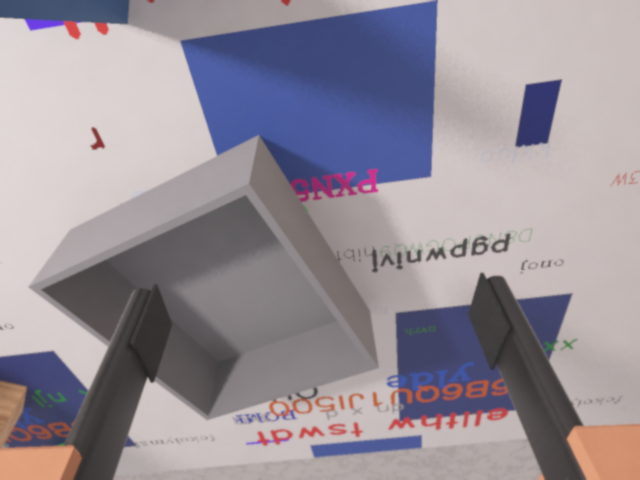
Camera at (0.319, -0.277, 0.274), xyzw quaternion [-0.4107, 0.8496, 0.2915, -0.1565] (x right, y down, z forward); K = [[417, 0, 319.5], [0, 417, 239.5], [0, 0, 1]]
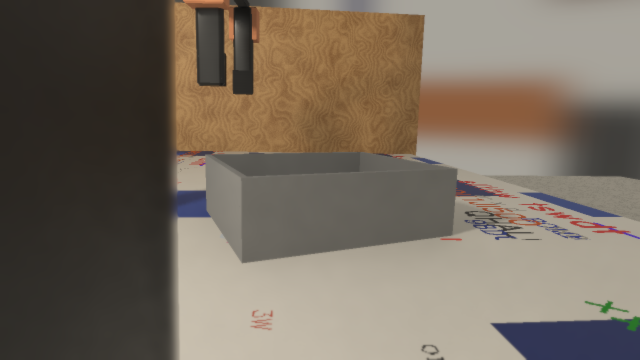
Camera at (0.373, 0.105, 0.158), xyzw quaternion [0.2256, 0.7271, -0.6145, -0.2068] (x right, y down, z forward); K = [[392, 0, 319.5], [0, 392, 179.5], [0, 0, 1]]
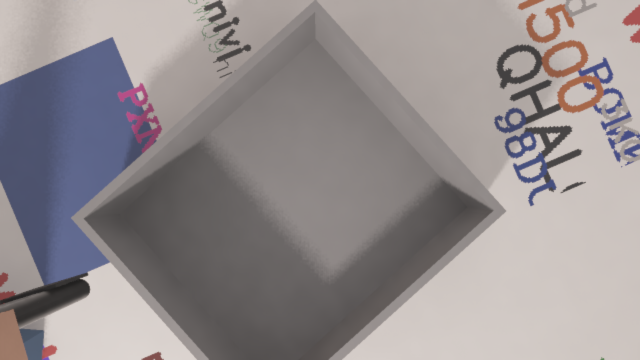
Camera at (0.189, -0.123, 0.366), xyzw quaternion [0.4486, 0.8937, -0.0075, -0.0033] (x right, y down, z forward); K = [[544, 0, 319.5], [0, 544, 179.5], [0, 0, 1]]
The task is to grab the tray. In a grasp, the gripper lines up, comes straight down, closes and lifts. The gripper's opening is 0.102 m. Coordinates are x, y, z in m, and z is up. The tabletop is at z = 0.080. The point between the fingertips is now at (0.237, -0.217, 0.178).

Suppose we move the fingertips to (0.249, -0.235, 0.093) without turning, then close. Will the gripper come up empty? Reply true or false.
true

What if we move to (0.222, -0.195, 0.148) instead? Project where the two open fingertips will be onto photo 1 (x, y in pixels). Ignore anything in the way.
(178, 293) and (418, 284)

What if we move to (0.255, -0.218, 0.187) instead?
(109, 293) and (458, 280)
